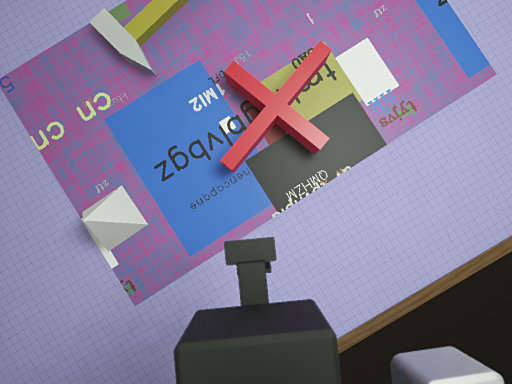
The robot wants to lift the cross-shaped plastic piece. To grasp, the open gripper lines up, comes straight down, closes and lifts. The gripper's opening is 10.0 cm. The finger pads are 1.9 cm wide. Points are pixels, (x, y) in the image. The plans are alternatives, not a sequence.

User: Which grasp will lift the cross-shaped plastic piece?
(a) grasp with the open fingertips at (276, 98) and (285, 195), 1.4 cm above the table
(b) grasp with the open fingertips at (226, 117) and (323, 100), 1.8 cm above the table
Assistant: (b)

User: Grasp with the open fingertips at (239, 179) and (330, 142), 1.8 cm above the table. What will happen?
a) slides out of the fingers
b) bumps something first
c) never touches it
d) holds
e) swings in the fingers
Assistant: b

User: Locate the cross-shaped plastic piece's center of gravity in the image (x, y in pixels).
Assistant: (275, 109)

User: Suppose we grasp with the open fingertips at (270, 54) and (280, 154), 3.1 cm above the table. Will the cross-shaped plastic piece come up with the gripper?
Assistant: Yes.

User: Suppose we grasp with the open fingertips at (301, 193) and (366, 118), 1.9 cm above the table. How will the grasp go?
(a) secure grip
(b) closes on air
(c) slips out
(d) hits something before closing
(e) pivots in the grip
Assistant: b
